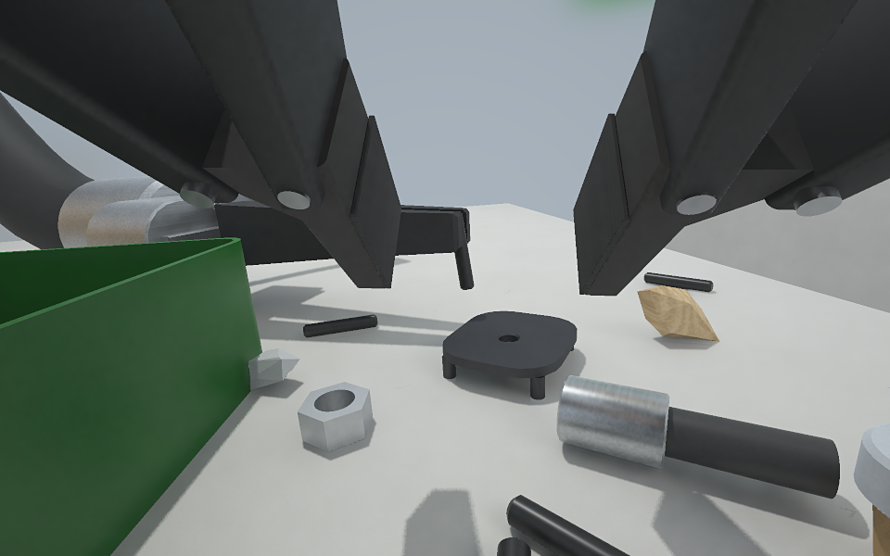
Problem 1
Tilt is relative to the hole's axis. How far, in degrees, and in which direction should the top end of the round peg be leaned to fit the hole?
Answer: 7° to the right
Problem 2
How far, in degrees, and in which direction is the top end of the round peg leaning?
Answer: 7° to the left
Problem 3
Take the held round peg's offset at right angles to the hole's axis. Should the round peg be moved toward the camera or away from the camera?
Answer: toward the camera
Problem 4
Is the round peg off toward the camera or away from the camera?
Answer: away from the camera
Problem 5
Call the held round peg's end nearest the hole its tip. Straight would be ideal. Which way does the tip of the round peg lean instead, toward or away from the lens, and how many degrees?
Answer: Toward the lens, 11°
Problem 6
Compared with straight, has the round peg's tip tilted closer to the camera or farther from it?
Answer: Closer to the camera.
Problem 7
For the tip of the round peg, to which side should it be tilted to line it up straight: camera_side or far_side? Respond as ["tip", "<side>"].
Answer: ["tip", "far_side"]
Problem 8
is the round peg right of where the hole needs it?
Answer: no
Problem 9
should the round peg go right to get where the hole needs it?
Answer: yes
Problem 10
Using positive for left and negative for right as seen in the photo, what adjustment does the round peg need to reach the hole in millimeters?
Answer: -16.4 mm
